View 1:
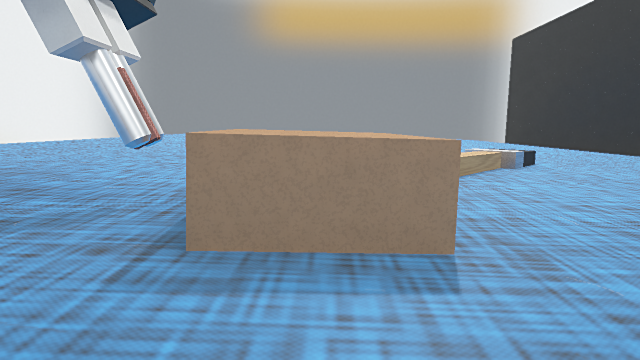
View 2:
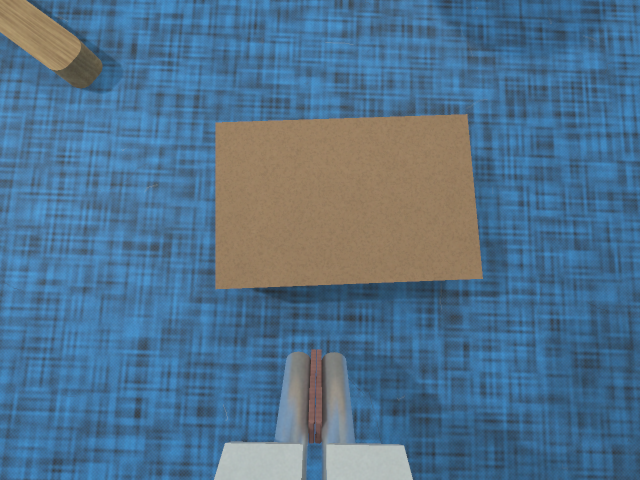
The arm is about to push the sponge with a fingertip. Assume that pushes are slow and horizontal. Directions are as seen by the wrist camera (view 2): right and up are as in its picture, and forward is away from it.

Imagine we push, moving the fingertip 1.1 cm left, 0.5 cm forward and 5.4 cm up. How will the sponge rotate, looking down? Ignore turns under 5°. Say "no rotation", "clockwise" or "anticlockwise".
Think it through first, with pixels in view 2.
The push goes from (316, 358) to (286, 210).
In view 2, it goes mostly up.
The center of mass is at (342, 206). Projected to the push's height, it's at (344, 202).
The push's line passes left of the center of mass.
Pushing up, left of the center of mass, turns it clockwise.
Answer: clockwise

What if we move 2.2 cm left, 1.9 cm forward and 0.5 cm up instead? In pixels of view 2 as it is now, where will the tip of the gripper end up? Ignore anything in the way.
(266, 326)

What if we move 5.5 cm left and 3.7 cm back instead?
(68, 429)

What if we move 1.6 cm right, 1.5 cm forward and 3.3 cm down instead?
(356, 423)
